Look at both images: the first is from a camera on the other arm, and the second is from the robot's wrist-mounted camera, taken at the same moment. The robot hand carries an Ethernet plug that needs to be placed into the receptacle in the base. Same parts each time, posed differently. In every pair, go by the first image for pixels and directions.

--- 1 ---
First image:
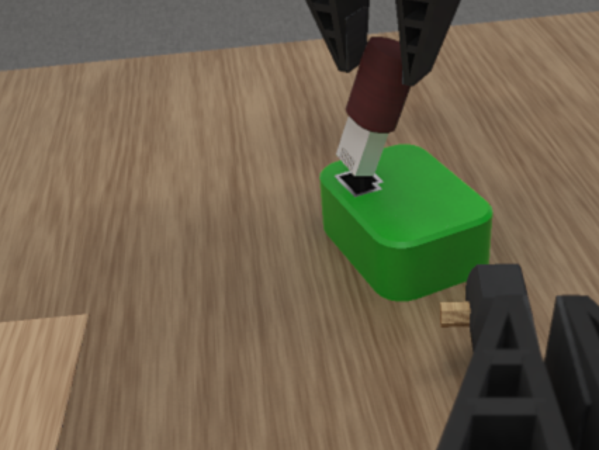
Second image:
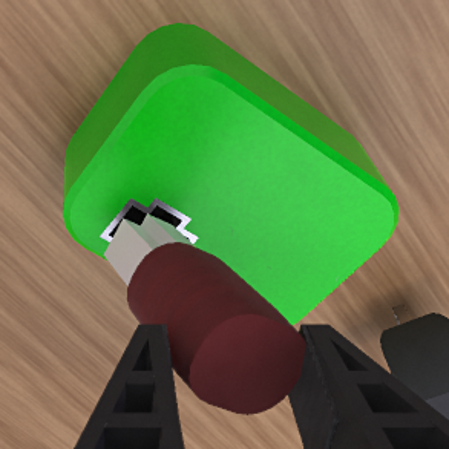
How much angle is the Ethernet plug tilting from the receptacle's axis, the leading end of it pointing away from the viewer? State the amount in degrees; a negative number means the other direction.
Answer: -2
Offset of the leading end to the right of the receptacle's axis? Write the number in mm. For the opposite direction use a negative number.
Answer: -0.7
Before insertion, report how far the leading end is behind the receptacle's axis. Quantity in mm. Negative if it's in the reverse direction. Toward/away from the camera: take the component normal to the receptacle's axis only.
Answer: 1.5
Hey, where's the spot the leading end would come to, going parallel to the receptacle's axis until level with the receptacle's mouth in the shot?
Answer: [355, 179]
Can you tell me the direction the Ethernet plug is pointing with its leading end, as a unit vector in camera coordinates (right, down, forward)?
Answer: [-0.30, 0.79, 0.54]

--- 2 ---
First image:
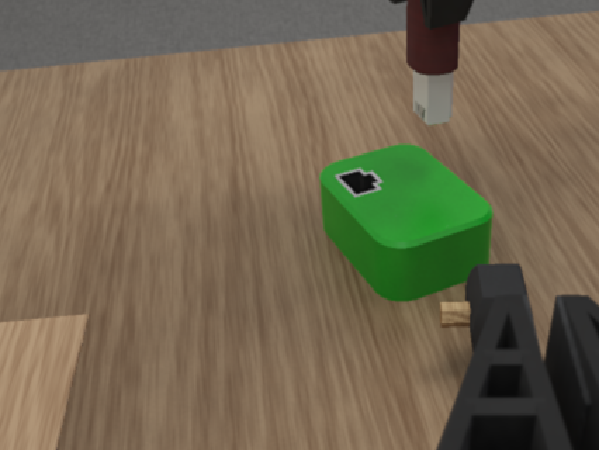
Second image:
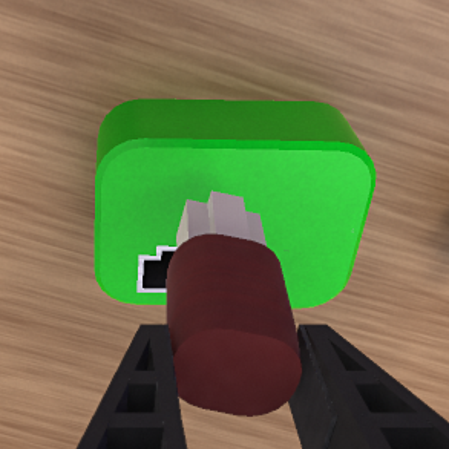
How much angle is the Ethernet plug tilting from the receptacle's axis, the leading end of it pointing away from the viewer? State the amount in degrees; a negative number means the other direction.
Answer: -4
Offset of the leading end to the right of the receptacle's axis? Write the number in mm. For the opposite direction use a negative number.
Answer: 21.5
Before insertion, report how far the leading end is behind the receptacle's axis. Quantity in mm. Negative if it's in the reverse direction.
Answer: 6.7
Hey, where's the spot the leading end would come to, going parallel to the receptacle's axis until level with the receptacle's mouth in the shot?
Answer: [430, 169]
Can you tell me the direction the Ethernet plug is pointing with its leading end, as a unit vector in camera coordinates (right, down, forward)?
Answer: [0.02, 0.84, 0.54]

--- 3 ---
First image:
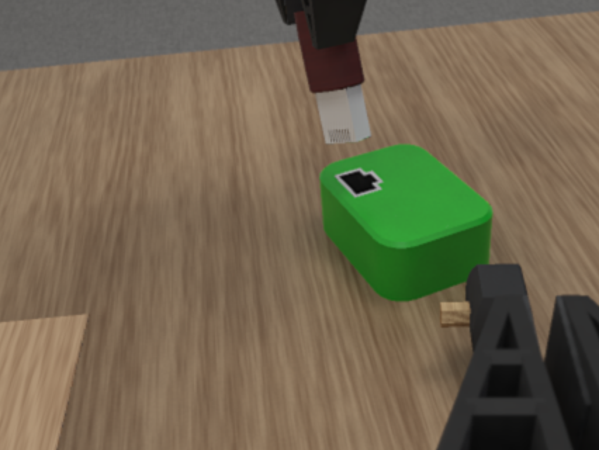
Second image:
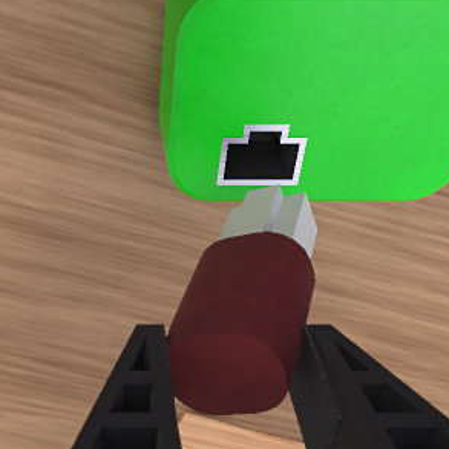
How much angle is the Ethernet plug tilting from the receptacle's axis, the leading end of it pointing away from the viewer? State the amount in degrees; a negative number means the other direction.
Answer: -19
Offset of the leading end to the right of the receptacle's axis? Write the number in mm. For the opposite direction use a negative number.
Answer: -2.1
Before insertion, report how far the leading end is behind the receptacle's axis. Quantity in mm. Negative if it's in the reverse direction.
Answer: -0.5
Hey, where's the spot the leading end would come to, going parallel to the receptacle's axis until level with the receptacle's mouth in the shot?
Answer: [350, 183]
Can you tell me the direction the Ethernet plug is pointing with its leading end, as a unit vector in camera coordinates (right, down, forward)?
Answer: [0.20, 0.93, 0.30]

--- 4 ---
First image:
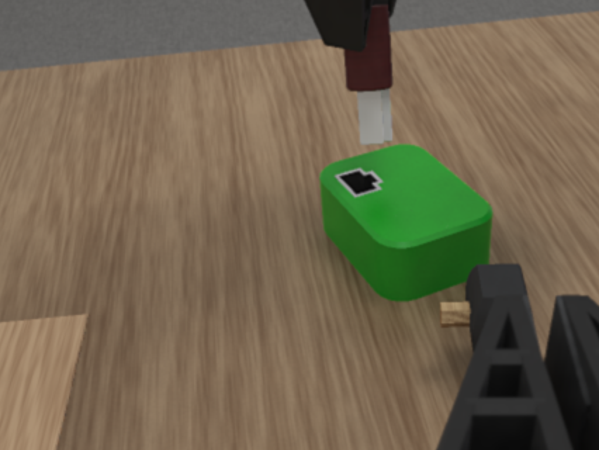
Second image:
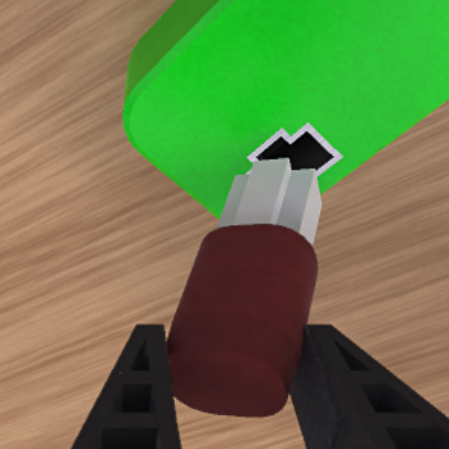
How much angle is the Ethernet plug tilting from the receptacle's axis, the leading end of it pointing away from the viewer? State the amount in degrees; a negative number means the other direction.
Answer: -17
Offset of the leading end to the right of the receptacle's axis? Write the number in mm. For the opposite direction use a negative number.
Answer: 4.9
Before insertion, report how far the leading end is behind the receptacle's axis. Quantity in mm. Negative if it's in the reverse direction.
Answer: 2.3
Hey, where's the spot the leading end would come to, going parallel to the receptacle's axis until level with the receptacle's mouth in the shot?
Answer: [374, 177]
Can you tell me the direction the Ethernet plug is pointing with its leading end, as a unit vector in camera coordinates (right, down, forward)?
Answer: [0.06, 0.94, 0.33]

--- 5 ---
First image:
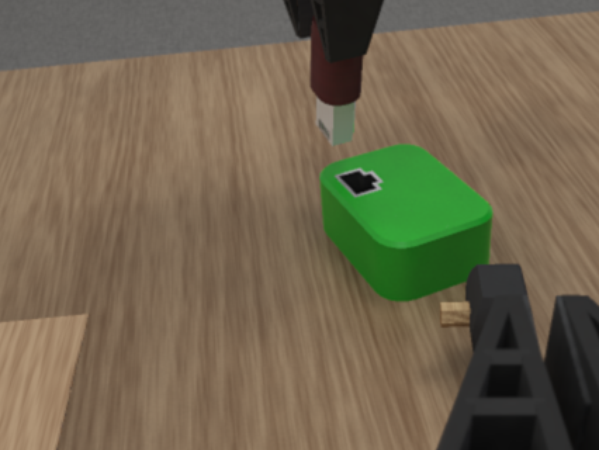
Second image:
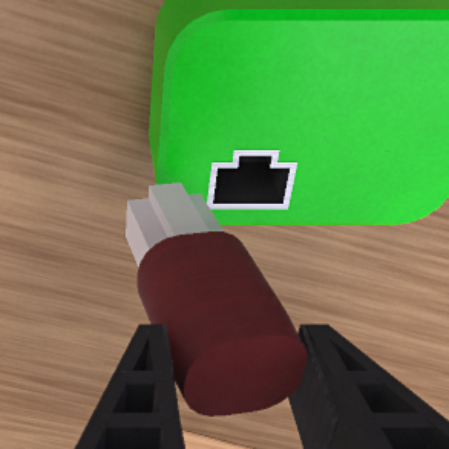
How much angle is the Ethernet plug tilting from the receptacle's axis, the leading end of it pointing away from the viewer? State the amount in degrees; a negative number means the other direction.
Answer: 9
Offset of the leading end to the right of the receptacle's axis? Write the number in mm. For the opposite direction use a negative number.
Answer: -6.3
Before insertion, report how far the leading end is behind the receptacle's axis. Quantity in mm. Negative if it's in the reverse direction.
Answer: 14.2
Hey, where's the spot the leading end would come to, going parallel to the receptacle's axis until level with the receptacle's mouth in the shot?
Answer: [335, 159]
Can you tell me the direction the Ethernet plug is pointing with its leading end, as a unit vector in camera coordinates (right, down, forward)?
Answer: [-0.06, 0.69, 0.72]
